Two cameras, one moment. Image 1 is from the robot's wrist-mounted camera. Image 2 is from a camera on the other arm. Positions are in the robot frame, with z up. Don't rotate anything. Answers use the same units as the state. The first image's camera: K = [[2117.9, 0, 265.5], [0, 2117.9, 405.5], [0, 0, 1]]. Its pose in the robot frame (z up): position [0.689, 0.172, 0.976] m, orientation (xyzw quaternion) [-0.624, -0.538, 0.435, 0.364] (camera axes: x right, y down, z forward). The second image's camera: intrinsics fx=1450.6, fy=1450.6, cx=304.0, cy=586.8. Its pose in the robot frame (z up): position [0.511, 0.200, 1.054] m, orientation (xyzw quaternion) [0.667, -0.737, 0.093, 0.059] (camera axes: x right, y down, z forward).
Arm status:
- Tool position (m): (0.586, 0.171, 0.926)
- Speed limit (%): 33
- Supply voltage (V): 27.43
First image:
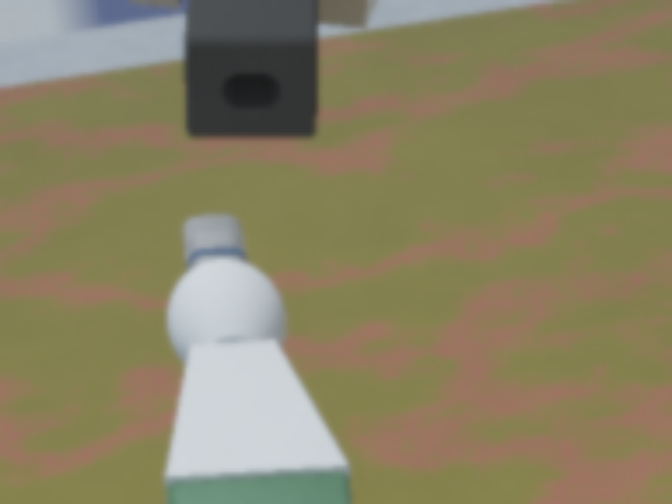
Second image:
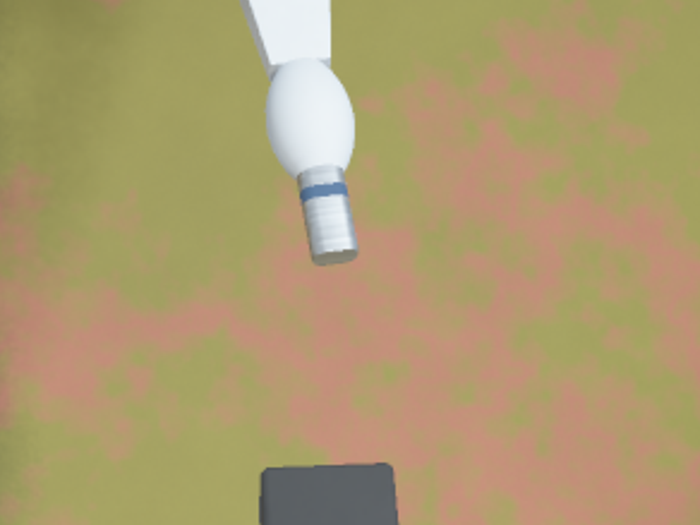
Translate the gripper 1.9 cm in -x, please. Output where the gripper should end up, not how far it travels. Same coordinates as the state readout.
(0.567, 0.171, 0.926)
